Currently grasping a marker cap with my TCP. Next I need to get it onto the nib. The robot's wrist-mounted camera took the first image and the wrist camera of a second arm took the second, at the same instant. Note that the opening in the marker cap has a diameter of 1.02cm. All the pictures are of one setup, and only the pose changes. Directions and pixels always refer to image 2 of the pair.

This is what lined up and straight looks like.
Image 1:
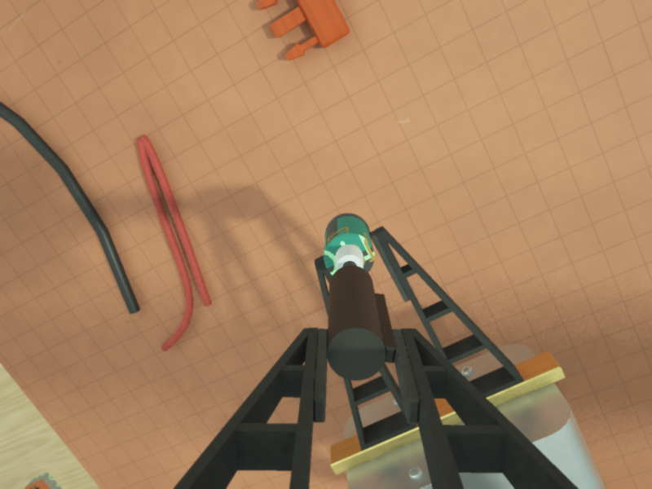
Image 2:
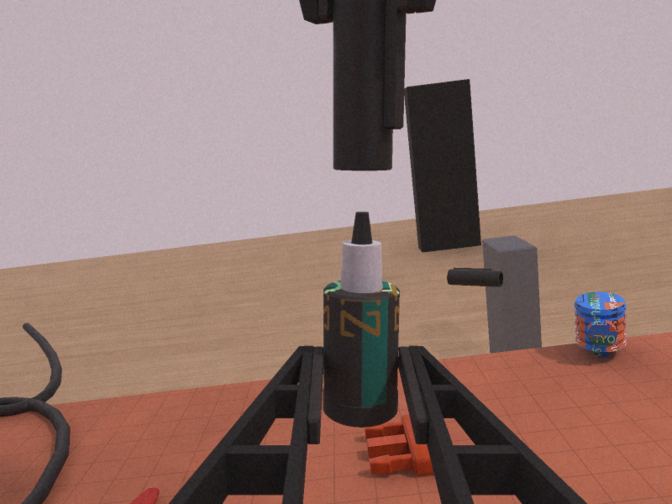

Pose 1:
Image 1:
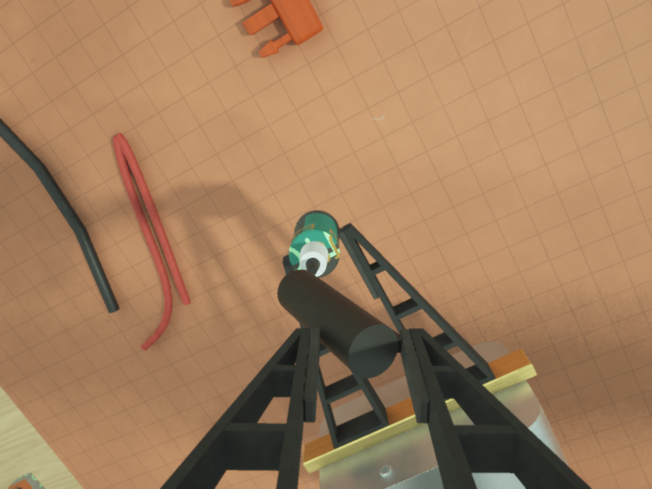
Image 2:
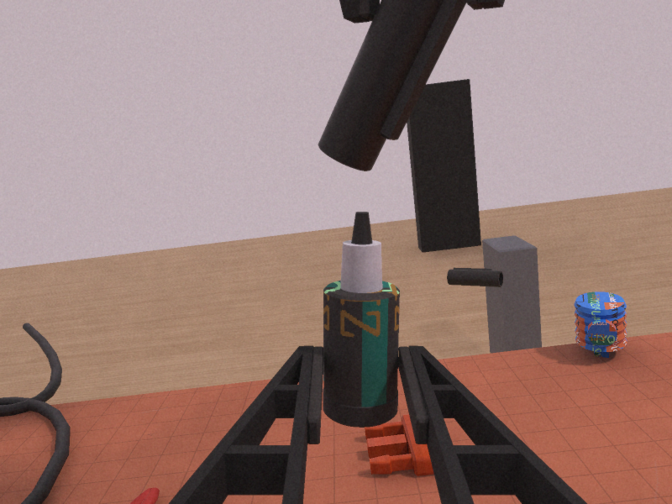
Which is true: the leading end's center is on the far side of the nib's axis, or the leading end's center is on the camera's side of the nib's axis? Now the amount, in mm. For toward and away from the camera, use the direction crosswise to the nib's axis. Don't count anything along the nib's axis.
0.2 mm to the far side

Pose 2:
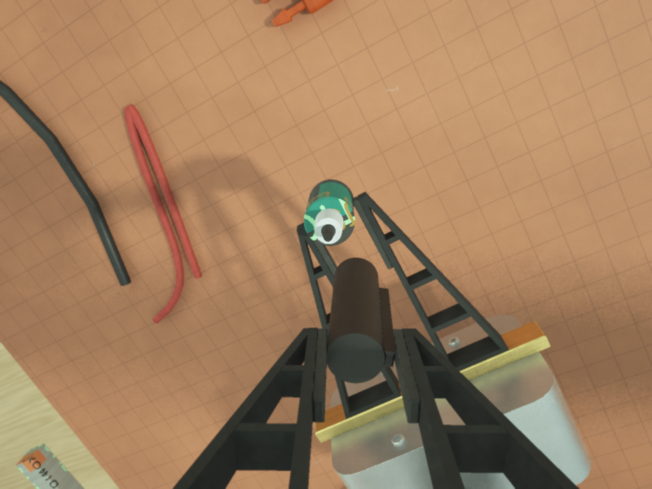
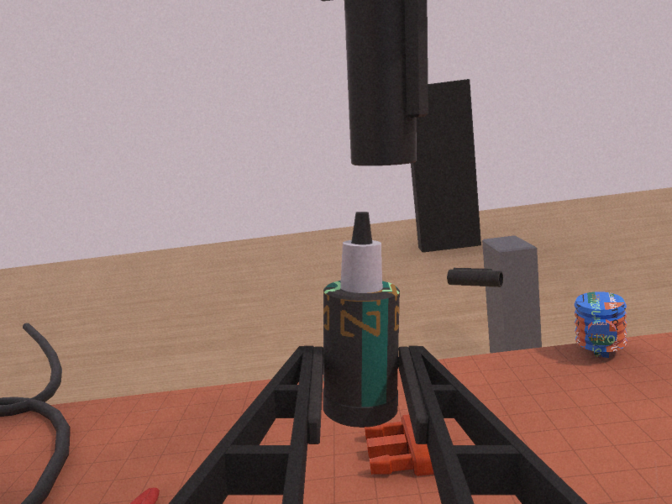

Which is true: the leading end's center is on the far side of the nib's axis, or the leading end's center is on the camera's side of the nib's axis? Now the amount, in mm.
11.2 mm to the camera's side

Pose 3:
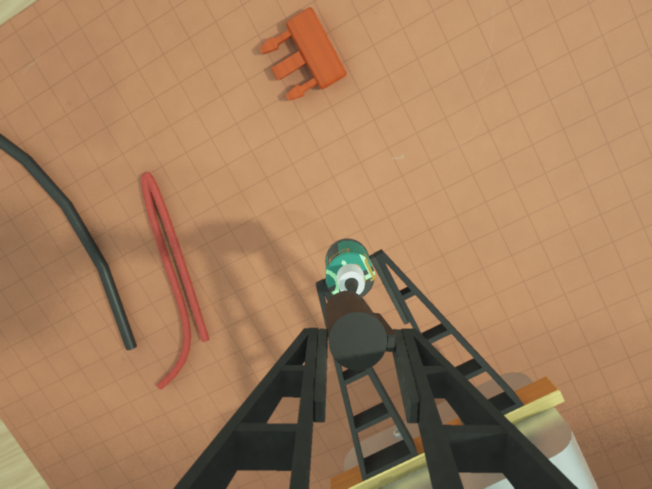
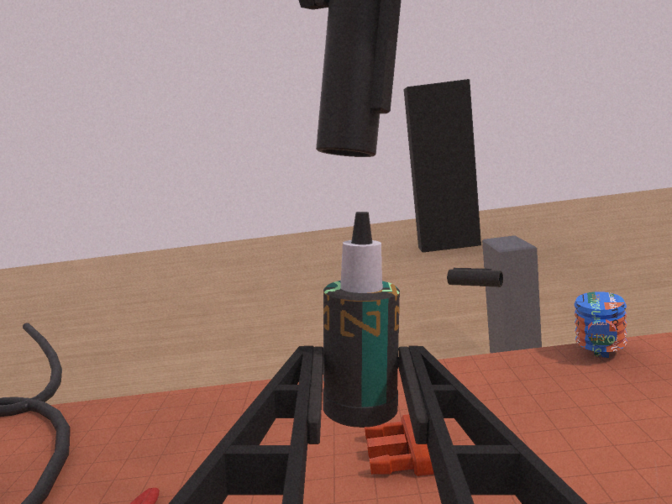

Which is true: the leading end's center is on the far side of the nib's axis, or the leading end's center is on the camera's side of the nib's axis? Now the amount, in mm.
1.9 mm to the camera's side

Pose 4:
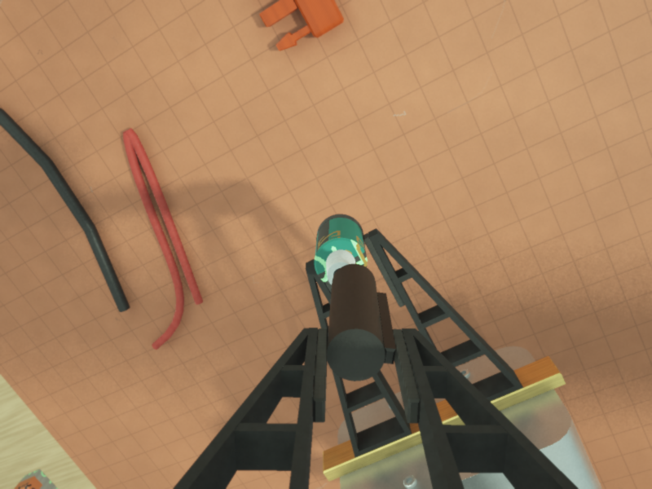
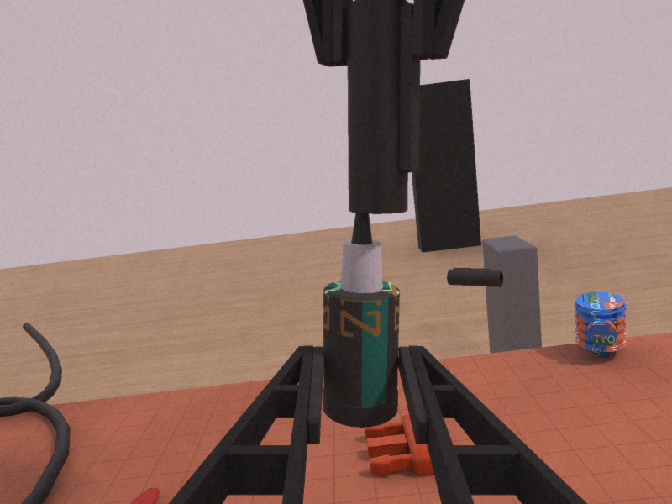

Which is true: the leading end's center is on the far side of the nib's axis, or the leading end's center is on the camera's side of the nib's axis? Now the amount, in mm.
1.3 mm to the camera's side
